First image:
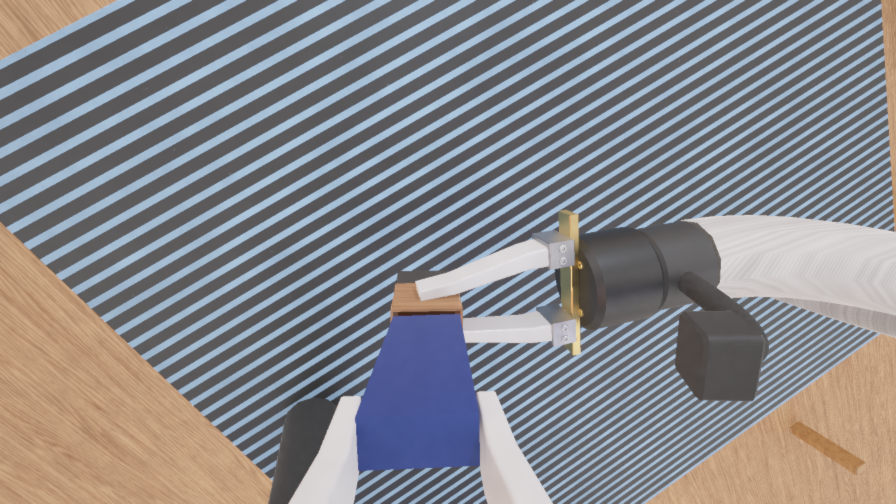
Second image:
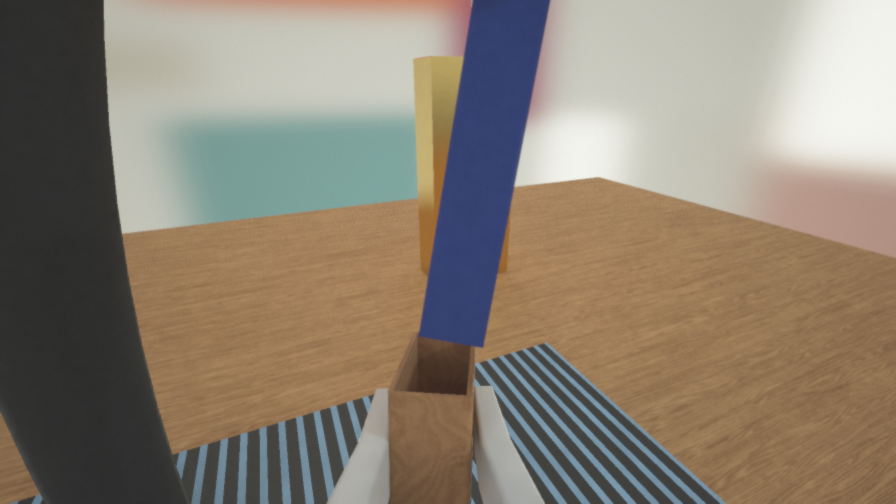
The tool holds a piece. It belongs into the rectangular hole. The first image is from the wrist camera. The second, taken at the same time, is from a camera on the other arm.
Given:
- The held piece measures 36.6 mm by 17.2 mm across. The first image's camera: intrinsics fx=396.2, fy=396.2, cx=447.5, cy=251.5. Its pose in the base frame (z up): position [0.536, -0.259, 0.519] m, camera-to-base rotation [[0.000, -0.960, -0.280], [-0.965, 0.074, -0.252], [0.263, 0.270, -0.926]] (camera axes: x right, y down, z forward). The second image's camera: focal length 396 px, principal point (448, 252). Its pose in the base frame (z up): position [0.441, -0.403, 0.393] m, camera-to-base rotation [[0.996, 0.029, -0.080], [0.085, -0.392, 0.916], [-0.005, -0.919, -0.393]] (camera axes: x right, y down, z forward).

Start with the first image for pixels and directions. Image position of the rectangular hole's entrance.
(427, 326)
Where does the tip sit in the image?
(427, 330)
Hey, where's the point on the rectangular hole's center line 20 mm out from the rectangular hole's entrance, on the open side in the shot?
(427, 343)
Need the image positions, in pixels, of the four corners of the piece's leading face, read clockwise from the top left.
(393, 316), (459, 314), (460, 344), (394, 346)
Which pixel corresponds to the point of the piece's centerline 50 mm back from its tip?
(424, 369)
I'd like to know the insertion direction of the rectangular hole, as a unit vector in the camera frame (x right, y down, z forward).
[-0.06, -0.28, 0.96]
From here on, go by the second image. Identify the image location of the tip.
(453, 318)
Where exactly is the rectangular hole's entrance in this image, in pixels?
(438, 359)
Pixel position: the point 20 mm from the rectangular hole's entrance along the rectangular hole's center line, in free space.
(438, 298)
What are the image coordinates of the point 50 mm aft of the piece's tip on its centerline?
(483, 153)
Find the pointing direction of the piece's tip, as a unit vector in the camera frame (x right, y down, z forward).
[-0.16, 0.97, 0.18]
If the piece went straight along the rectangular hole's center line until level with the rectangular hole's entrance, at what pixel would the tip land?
(453, 360)
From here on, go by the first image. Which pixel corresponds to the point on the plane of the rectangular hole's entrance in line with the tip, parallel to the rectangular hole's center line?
(426, 319)
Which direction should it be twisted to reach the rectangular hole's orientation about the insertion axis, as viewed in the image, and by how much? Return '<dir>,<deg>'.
clockwise,1.8
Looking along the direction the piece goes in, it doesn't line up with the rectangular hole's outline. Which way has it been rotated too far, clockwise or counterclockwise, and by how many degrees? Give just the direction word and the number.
counterclockwise 1.8
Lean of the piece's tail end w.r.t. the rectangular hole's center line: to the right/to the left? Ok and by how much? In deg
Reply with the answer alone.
Left, 1.9°
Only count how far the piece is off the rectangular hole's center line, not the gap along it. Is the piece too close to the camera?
Yes.
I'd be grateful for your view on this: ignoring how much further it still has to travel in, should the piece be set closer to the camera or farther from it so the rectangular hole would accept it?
farther
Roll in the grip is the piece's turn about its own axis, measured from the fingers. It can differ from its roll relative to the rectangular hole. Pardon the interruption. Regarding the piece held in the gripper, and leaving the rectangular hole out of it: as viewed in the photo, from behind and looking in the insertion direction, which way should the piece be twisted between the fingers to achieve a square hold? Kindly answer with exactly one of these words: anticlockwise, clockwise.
clockwise
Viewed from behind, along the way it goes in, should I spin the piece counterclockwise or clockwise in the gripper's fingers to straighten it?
clockwise
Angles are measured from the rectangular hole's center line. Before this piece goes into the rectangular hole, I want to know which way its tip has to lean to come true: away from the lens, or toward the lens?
Toward the lens
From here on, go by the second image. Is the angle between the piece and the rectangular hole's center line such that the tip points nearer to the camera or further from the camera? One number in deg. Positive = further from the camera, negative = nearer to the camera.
-1.2
